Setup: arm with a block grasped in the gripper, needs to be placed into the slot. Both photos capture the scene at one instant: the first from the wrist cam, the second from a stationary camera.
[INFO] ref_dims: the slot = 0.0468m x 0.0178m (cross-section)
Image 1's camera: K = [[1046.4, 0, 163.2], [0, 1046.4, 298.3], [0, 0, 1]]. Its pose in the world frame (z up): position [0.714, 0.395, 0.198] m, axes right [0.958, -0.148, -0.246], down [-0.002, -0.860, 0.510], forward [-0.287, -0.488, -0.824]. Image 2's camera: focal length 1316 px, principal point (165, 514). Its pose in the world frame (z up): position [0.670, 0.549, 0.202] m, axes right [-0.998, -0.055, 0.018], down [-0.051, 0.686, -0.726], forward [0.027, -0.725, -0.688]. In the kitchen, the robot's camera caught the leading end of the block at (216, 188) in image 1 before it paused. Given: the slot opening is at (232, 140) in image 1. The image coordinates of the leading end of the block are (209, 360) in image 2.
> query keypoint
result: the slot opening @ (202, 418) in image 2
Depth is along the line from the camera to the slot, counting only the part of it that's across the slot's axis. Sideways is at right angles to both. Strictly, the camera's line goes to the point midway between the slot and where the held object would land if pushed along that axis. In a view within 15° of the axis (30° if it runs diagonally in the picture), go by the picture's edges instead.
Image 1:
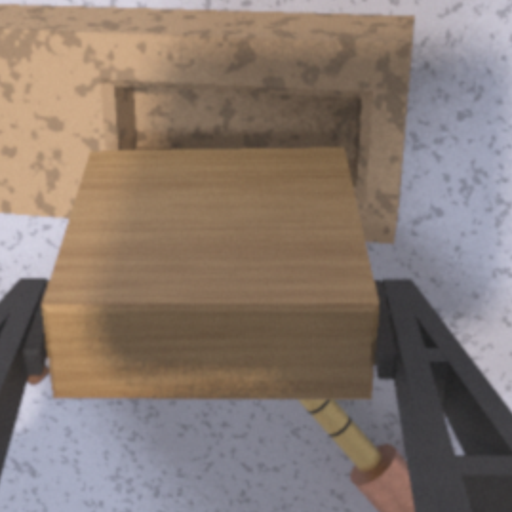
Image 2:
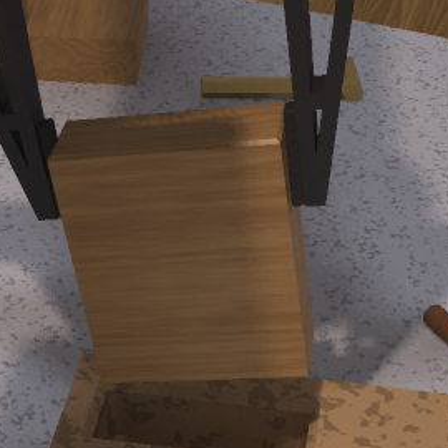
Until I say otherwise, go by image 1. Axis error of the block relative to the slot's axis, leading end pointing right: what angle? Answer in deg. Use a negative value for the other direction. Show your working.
Leading end at (216, 188)
50 mm back along its center line: (210, 338)
If it were straight, that would be at (144, 338)
The difference has a component of 58.9 px right
At about 7.18 px/mm, that's 58.9 / 7.18 = 8.2 mm
Its back end leans asin(8.2 / 50) = 9° that way, so its leading end points left
Final answer: -9

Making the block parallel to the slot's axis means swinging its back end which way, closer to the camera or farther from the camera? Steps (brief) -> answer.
Leading end at (216, 188)
50 mm back along its center line: (210, 338)
If it were straight, that would be at (144, 338)
The difference has a component of 25.4 px closer to the camera
At about 5.8 px/mm, that's 25.4 / 5.8 = 4.4 mm
Its back end leans asin(4.4 / 50) = 5° that way, so its leading end points farther from the camera
Final answer: Farther

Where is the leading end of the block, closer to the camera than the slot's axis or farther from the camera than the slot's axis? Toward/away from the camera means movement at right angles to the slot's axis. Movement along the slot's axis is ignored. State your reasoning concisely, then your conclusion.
Image 1: leading end at (216, 188), slot at (232, 140)
Image 2: leading end at (209, 360), slot at (202, 418)
Let g be the gap along the axis, d the offset away from image 1's camera, and s the offset to the right in image 1
s ≈ 1.2 mm
In image 1 it looks 8.8 mm out along the axis: 0.42 g + 0.91 d - 0.01 s = 8.8
In image 2 it looks 12.6 mm out along the axis: 0.77 g + 0.54 d + 0.33 s = 12.6
Solving: g = 13.4 mm, d = 3.5 mm
Final answer: Farther
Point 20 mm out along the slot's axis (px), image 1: (210, 185)
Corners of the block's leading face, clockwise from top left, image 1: (95, 153), (339, 149), (336, 222), (100, 224)
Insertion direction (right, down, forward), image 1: [0.25, -0.51, 0.82]
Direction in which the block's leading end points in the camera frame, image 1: [0.06, -0.51, 0.86]
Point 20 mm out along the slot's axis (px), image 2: (206, 345)
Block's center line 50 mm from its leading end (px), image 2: (171, 149)
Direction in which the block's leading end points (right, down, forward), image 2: [0.17, 0.73, 0.66]
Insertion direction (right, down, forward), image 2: [-0.02, 0.73, 0.69]
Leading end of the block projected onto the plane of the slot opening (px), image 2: (206, 409)
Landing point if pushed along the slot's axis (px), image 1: (231, 158)

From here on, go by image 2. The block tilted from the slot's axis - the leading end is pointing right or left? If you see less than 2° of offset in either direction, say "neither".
Right

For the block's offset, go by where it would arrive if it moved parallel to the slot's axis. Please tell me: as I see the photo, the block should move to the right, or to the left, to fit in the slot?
To the left

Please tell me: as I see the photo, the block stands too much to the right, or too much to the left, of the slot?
Too much to the right

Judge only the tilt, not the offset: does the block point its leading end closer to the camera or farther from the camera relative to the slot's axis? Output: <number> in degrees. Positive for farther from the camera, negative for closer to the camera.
-1

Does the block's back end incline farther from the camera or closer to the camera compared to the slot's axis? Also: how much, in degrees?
Farther, 1°
